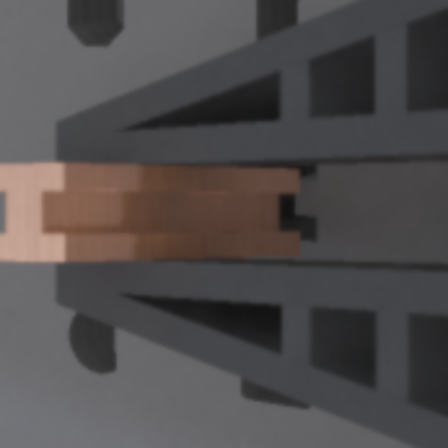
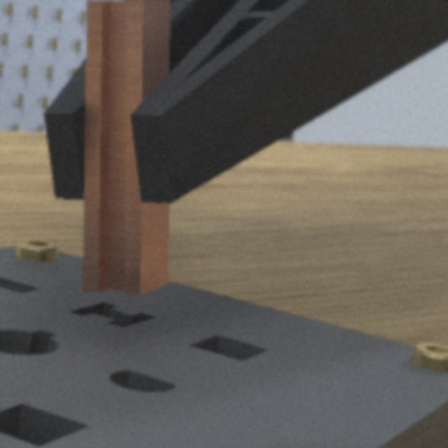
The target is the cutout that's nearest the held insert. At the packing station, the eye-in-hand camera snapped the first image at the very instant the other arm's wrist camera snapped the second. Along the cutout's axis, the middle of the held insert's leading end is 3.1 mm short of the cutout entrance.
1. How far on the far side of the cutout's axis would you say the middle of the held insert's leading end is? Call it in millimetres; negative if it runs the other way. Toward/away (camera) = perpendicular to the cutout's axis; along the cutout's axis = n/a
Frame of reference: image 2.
-0.2
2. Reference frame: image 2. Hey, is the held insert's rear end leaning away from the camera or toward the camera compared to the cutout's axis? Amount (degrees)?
2 degrees away
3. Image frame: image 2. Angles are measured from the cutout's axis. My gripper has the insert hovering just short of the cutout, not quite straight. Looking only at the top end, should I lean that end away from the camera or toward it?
Toward the camera.
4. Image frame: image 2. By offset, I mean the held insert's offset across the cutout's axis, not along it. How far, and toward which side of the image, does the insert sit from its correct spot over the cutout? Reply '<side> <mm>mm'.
right 1.0mm
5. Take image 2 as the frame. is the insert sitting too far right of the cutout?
yes
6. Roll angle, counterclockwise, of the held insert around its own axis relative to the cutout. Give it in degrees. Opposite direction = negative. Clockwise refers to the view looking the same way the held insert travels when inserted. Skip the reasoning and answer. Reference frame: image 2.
5
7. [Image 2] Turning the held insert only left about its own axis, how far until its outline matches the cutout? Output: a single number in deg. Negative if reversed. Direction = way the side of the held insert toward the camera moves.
5
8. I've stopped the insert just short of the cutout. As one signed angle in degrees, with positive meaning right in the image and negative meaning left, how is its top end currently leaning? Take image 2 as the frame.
-9°
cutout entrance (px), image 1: x=276, y=195
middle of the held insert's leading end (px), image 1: x=261, y=212
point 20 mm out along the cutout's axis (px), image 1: x=148, y=231
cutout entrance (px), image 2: x=113, y=314
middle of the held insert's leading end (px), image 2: x=126, y=287
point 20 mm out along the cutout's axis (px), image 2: x=140, y=135
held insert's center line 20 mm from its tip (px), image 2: x=127, y=107
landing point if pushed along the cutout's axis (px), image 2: x=121, y=316
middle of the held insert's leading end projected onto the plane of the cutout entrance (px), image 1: x=279, y=207
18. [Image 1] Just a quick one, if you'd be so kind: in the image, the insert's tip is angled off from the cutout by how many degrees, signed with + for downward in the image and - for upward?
+9°
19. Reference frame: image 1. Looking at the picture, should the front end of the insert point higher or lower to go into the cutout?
higher
